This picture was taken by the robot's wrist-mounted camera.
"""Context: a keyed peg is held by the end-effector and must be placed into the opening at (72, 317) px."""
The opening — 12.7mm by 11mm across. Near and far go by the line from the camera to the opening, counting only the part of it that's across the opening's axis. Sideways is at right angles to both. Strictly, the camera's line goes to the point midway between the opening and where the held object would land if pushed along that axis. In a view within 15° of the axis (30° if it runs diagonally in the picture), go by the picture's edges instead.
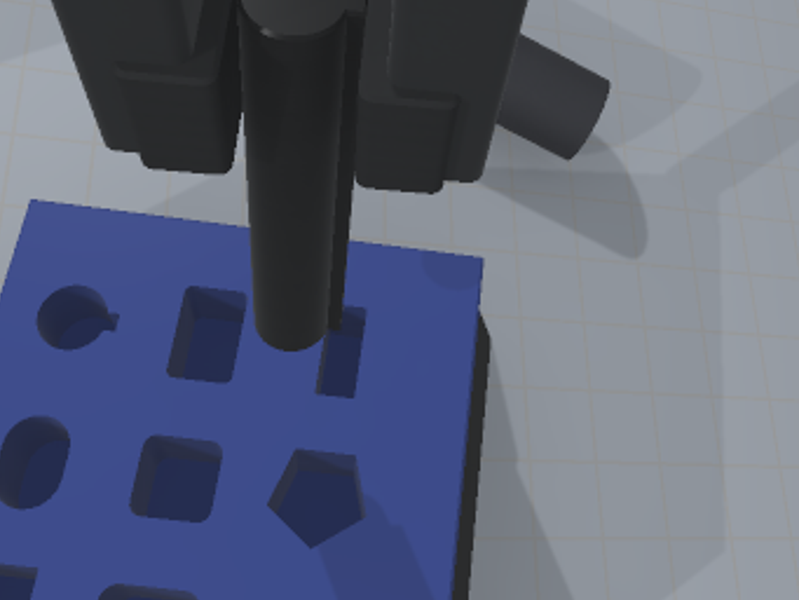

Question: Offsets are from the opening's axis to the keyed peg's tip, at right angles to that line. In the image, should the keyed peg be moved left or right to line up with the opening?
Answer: Left
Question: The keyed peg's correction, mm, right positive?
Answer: -30 mm
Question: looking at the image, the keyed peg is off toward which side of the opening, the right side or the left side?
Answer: the right side
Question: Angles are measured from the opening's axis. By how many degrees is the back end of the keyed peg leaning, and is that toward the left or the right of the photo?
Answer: 4°, toward the right.
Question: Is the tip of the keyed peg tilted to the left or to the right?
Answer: The tip is tilted to the left.
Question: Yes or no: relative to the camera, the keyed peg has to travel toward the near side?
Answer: No
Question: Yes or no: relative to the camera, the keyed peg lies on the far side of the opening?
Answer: No
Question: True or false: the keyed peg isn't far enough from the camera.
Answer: True
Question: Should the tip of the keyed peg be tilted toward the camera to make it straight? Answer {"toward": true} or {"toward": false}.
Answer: {"toward": false}
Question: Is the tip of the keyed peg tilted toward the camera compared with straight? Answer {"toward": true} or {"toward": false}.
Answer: {"toward": true}
